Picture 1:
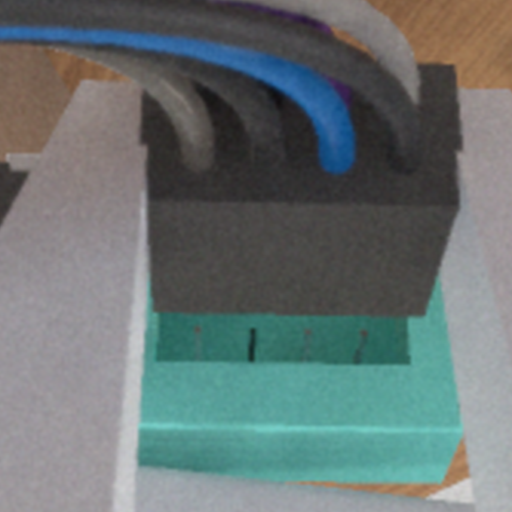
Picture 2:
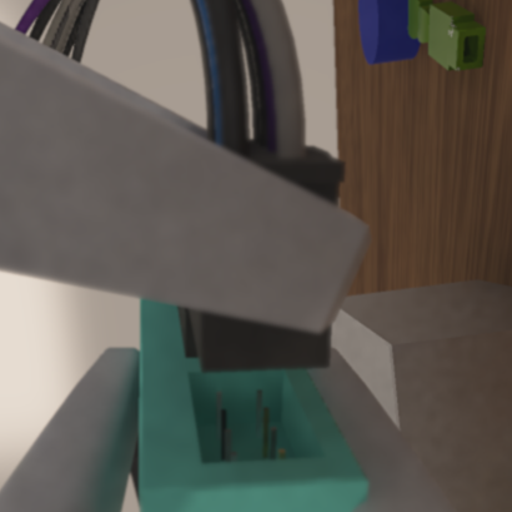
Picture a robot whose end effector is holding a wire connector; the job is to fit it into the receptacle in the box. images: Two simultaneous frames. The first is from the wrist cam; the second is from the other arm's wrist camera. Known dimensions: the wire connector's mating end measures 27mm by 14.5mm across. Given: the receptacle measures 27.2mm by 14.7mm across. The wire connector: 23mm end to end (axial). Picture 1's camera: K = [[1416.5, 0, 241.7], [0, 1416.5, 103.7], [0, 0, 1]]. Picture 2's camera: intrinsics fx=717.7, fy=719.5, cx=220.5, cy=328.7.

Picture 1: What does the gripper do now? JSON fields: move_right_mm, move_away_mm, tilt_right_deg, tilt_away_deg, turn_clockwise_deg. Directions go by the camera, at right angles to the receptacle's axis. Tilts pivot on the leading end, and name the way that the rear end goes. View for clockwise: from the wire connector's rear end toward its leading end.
{"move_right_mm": 0.0, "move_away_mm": 0.0, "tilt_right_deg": 0, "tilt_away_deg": 0, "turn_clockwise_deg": 0}
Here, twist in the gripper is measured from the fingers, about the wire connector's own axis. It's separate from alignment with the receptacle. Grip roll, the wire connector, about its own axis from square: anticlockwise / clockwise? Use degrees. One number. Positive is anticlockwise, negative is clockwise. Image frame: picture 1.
0.0
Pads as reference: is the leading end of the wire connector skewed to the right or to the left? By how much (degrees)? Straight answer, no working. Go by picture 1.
0.1 degrees right
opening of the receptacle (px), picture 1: (281, 300)
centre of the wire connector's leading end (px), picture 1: (287, 251)
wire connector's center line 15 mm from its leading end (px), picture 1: (296, 175)
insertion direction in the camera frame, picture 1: [-0.03, 0.56, 0.83]
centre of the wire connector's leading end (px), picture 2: (249, 330)
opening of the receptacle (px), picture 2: (248, 409)
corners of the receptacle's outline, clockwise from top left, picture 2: (187, 372), (283, 368), (325, 457), (201, 463)
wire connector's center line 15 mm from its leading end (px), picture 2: (250, 215)
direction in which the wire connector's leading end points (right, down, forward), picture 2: [0.00, 0.94, 0.33]
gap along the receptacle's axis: 11.2 mm
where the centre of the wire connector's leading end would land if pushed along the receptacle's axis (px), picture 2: (248, 409)
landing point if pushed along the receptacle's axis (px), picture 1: (281, 300)
